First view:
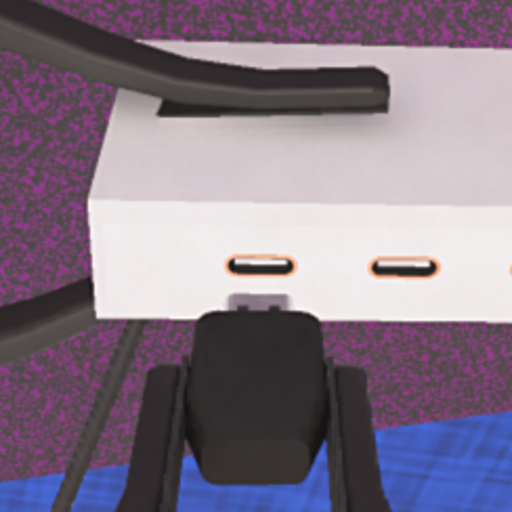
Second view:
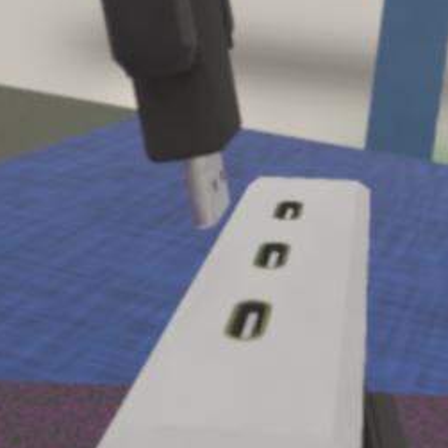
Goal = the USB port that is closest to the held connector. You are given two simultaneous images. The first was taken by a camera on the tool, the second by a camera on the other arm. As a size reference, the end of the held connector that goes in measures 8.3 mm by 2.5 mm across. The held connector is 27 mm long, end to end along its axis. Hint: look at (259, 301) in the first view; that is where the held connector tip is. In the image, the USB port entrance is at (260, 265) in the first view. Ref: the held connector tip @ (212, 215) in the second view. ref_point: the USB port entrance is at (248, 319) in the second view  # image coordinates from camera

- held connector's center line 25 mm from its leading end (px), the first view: (255, 448)
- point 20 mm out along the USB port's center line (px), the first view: (257, 388)
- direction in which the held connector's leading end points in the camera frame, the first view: [-0.05, -0.28, 0.96]
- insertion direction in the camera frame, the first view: [-0.03, -0.46, 0.89]
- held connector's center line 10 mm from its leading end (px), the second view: (192, 114)
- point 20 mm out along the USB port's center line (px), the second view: (250, 116)
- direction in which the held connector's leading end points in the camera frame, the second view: [0.17, 0.98, 0.13]
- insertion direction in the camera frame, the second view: [-0.02, 0.99, 0.15]
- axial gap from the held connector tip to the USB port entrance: 10 mm
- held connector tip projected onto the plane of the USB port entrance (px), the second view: (211, 317)
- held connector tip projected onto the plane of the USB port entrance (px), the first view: (260, 243)

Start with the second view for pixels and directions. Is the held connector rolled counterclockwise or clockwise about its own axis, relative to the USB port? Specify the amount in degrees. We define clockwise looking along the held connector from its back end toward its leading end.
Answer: 0°

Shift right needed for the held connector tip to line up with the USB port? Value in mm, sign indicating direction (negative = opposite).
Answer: 4

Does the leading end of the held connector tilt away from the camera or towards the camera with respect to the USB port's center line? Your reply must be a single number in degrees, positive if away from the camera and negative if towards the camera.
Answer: -2

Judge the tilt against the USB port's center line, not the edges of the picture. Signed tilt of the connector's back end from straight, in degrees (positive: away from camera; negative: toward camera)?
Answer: +2°

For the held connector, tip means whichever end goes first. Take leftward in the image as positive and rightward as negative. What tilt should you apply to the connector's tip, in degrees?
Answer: 11°

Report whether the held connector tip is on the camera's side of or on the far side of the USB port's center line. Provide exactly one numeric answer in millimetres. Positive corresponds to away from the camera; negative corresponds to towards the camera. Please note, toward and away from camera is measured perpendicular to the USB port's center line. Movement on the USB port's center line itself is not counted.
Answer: 1

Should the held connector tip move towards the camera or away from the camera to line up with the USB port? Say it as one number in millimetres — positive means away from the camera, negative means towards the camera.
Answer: -1
